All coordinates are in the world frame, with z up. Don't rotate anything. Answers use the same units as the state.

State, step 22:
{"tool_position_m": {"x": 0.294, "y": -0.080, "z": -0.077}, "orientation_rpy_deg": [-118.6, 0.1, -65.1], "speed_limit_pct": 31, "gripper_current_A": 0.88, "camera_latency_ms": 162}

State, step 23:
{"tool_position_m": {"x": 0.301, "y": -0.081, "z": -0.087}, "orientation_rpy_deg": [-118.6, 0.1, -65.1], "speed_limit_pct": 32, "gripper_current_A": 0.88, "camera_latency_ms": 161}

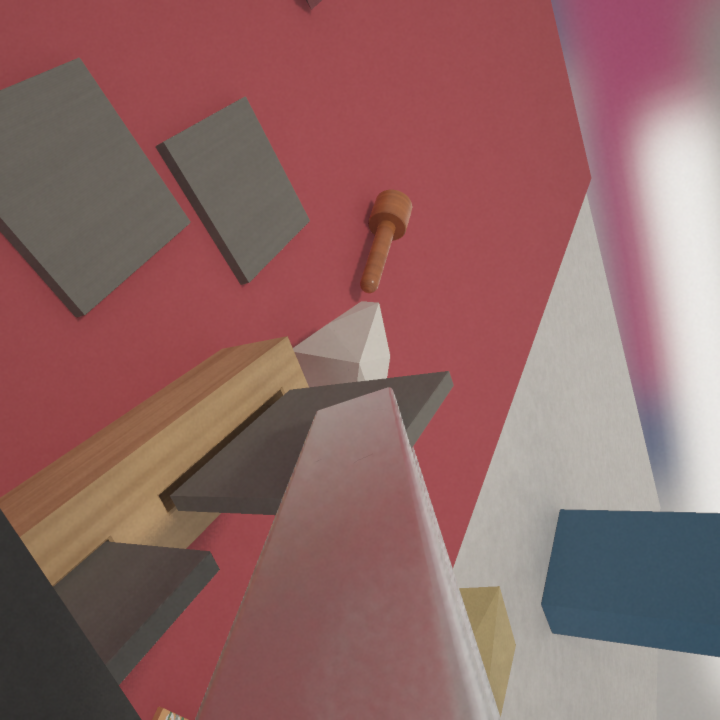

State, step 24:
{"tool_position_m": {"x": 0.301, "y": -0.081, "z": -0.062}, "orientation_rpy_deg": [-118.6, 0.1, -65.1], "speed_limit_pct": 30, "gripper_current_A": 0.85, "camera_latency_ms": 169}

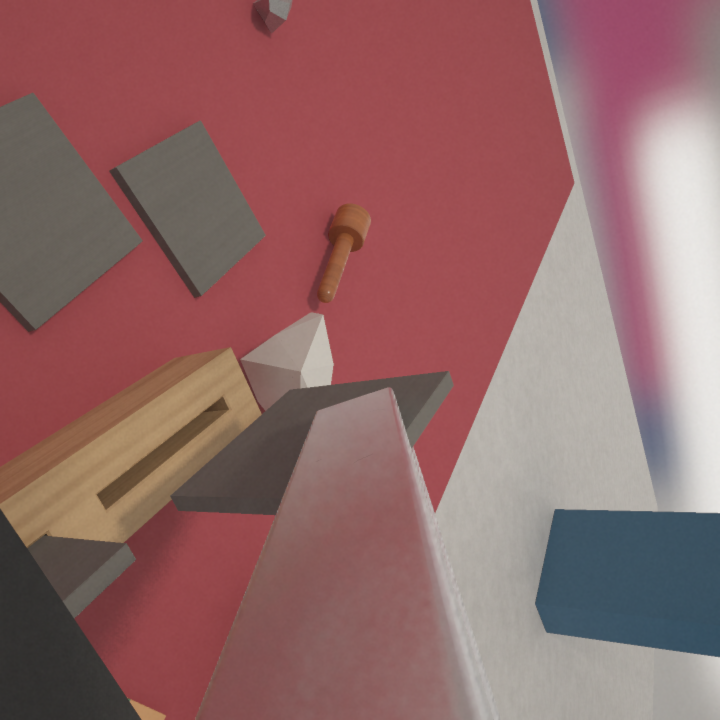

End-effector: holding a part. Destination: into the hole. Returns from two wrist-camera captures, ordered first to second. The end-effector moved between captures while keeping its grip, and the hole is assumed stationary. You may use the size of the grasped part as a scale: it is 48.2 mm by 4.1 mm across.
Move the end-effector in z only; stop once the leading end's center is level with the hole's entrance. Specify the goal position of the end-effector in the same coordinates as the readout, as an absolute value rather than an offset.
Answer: {"x": 0.301, "y": -0.081, "z": -0.089}
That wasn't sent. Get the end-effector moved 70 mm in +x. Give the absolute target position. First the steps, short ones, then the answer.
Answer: Now at {"x": 0.301, "y": -0.081, "z": -0.062}
Move by {"x": 0.070, "y": 0.000, "z": 0.000}
x: 0.301 + 0.070 = 0.371
y: -0.081 + 0.000 = -0.081
z: -0.062 + 0.000 = -0.062
=> {"x": 0.371, "y": -0.081, "z": -0.062}
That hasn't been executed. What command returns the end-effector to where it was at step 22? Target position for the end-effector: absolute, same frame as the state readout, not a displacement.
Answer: {"x": 0.294, "y": -0.080, "z": -0.077}
